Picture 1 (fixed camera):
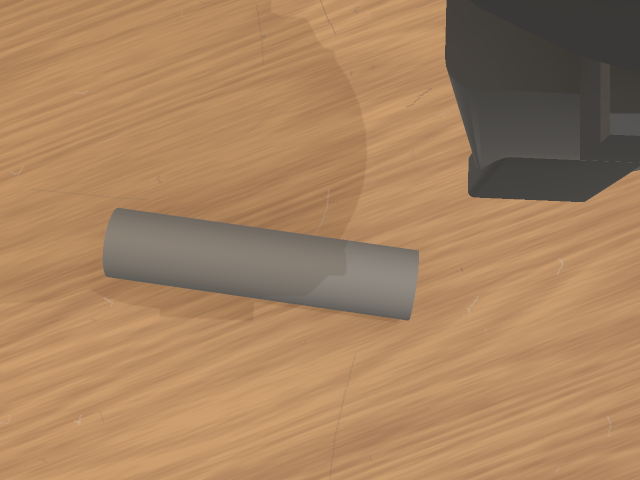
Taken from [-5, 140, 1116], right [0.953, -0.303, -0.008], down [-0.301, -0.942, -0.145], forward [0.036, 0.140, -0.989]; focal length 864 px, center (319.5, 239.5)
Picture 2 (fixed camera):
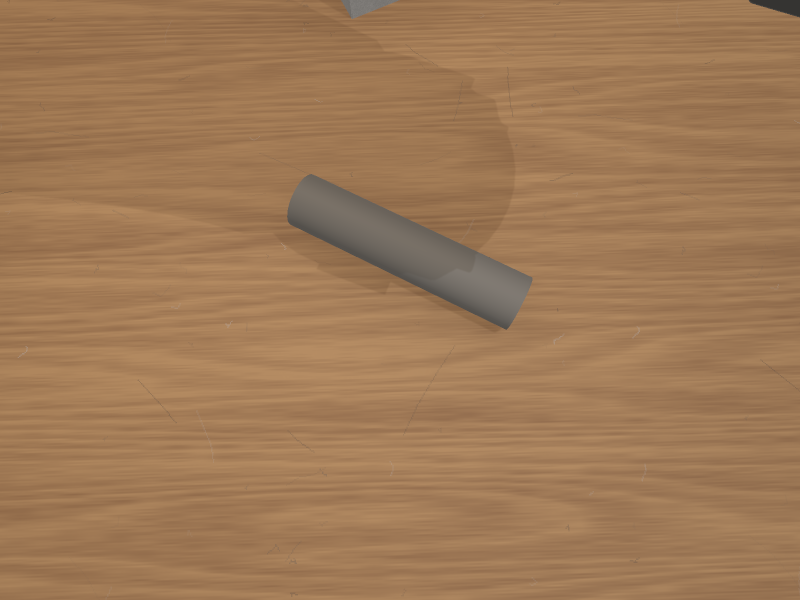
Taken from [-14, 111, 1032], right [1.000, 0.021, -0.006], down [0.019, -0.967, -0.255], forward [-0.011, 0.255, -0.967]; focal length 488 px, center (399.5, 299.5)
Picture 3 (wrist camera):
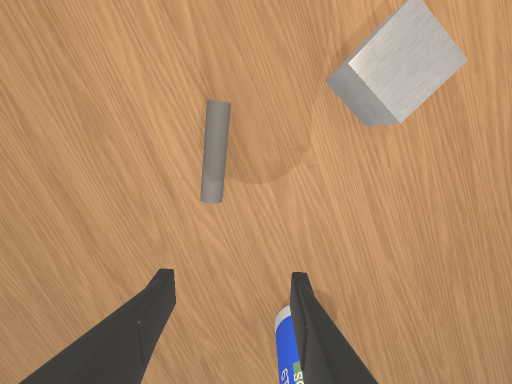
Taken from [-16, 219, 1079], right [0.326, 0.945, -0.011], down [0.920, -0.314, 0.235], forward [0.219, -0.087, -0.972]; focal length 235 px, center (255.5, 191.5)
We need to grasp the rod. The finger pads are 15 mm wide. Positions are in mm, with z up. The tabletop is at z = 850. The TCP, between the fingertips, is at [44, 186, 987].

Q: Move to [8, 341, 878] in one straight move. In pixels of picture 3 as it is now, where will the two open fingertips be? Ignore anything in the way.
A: [379, 113] and [443, 114]

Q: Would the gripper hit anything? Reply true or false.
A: true

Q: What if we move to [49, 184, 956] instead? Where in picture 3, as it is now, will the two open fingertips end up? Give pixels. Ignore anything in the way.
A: [194, 261] and [283, 263]

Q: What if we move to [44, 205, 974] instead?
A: [220, 259] and [324, 262]
